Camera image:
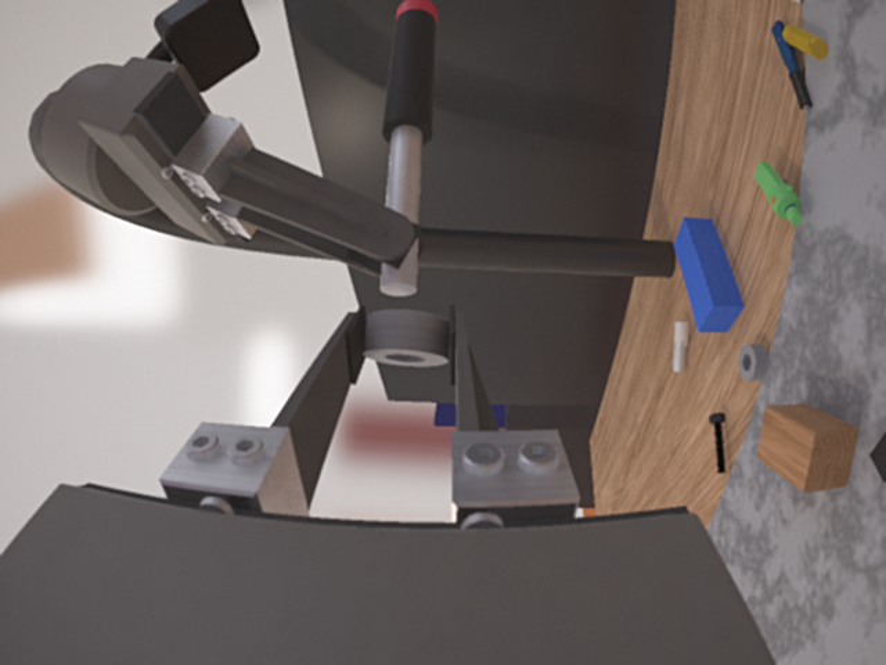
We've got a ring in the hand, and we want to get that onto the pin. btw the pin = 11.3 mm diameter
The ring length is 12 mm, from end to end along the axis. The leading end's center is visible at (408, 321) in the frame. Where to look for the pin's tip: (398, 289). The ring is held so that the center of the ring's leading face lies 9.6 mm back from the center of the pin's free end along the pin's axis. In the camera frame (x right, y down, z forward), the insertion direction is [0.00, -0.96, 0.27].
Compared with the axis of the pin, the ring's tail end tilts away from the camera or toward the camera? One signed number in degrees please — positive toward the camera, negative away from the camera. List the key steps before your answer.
Leading end at (408, 321)
10 mm back along its center line: (405, 353)
If it were straight, that would be at (407, 353)
The difference has a component of 0.3 px away from the camera
At about 0.76 px/mm, that's 0.3 / 0.76 = 0.4 mm
Its tail end leans asin(0.4 / 10) = 2° that way, so its leading end points toward the camera
Final answer: -2
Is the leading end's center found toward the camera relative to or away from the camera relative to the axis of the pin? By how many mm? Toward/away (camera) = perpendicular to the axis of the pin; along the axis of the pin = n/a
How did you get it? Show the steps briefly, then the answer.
Leading end at (408, 321), pin at (398, 289)
Gap along the axis ≈ 9.6 mm
Pushed straight on, it lands at (409, 292)
Its miss has a component of 2.7 px away from the camera
Scale that way ≈ 1.15 px/mm
Offset = 2.7 / 1.15 = 2.3 mm
Final answer: 2.3 mm away
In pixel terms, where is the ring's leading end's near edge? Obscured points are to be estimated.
(409, 309)
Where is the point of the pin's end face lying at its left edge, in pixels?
(380, 289)
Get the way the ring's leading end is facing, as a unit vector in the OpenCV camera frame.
[0.06, -0.97, 0.24]
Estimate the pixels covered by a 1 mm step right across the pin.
3.2
